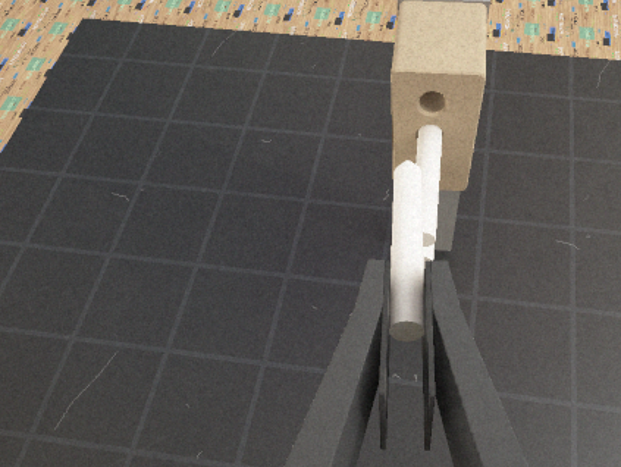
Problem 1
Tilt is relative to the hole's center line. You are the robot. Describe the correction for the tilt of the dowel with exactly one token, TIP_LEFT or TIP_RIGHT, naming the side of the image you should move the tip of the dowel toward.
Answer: TIP_RIGHT
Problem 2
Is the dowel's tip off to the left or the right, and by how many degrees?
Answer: The left, 3°
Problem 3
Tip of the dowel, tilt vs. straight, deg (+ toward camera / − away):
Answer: -11°
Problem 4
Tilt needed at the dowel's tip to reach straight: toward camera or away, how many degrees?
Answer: Toward, 11°
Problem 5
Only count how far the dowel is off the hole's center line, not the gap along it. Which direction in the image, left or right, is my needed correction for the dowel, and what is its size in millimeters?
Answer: Right, 6 mm
